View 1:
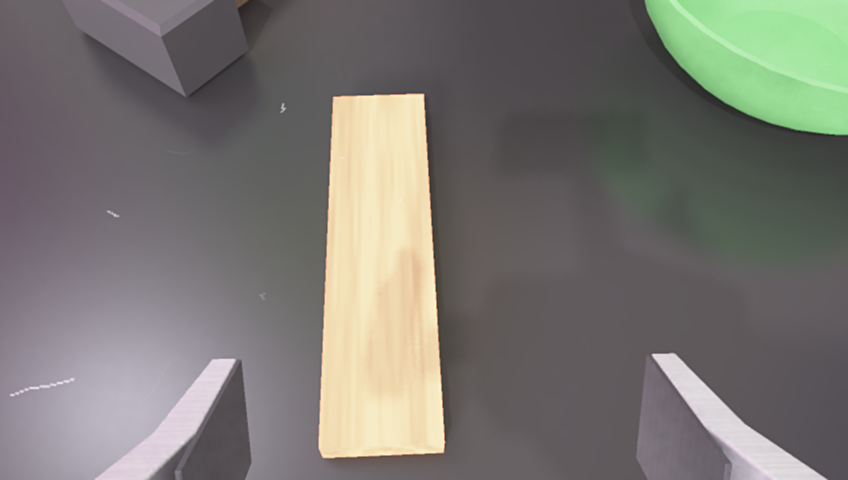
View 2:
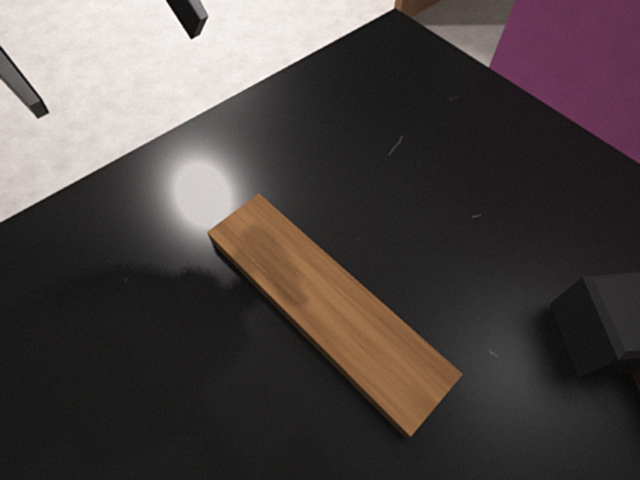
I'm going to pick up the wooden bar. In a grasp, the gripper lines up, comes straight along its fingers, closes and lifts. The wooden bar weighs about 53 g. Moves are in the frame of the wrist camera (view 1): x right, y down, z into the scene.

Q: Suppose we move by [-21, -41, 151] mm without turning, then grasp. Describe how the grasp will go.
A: It's held firmly, and lifts cleanly.

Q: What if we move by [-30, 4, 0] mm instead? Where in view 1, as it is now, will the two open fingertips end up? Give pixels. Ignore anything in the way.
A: [83, 435] and [477, 430]

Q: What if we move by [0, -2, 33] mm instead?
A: [285, 364] and [594, 360]

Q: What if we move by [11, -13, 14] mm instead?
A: [319, 332] and [673, 328]

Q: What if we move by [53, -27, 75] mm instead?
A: [492, 255] and [736, 252]

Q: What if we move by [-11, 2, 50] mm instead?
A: [254, 370] and [534, 367]
